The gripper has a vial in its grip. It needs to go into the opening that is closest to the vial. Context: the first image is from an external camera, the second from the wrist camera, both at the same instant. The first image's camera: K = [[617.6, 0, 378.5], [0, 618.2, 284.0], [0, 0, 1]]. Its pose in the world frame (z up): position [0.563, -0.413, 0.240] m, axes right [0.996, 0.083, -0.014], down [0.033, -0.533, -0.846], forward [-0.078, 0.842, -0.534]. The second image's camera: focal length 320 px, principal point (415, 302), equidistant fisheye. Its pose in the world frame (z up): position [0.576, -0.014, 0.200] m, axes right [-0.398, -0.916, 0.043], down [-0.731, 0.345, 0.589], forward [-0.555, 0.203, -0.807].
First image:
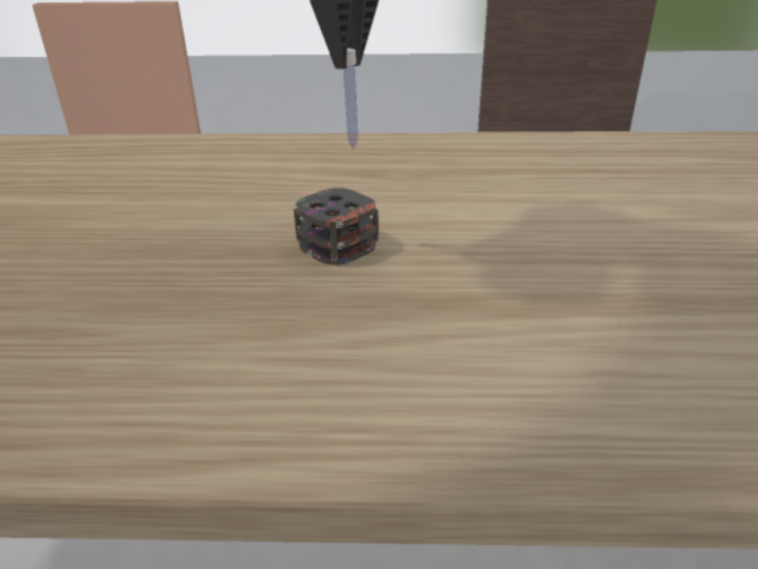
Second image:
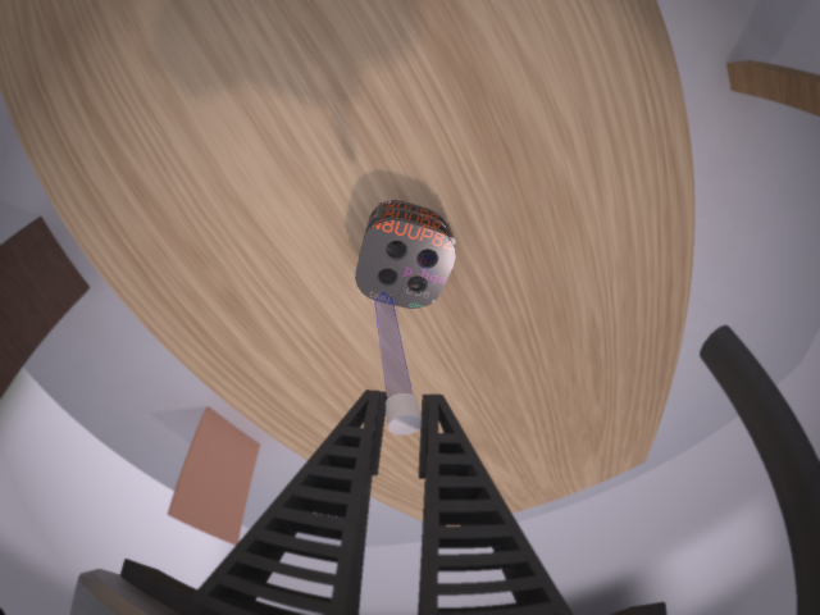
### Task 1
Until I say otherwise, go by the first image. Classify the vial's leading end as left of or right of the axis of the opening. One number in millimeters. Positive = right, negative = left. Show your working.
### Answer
Leading end at (353, 147), opening at (351, 204)
Gap along the axis ≈ 43.8 mm
Pushed straight in, it lands at (355, 201)
Its miss has a component of 4.4 px right
Scale that way ≈ 1.28 px/mm
Offset = 4.4 / 1.28 = 3.4 mm
Answer: 3.4
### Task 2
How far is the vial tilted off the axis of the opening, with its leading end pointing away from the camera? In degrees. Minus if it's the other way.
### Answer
8
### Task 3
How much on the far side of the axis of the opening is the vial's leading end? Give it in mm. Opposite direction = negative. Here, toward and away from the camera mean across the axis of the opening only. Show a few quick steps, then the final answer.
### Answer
The first image: leading end at (353, 147), opening at (351, 204)
The second image: leading end at (382, 293), opening at (396, 250)
Let g be the gap along the axis, d the offset away from the first image's camera, and s the offset to the right in the first image
s ≈ 3.5 mm
In the first image it looks 41.8 mm out along the axis: 0.91 g + 0.42 d = 41.8
In the second image it looks -6.0 mm across the axis (right is positive): -0.83 d - 0.56 s = -6.0
Solving: g = 43.7 mm, d = 4.9 mm
Answer: 4.9
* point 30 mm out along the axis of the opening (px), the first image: (349, 168)
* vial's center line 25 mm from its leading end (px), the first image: (351, 116)
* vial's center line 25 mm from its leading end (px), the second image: (388, 327)
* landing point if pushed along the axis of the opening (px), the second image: (385, 250)
